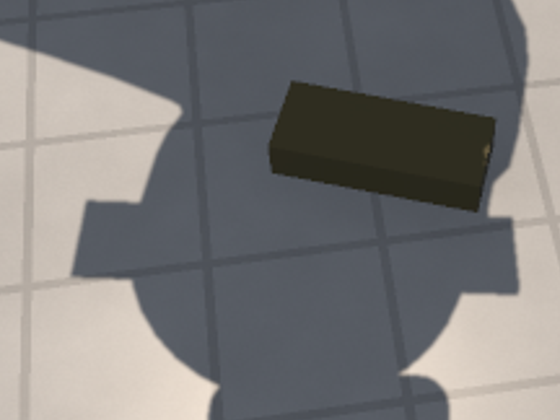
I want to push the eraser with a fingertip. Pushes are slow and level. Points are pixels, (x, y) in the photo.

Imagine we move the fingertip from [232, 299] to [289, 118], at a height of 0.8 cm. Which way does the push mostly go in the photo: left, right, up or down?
up

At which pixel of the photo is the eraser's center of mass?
[383, 145]

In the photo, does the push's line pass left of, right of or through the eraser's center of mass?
Left of it

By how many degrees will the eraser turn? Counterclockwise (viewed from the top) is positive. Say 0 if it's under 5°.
-36
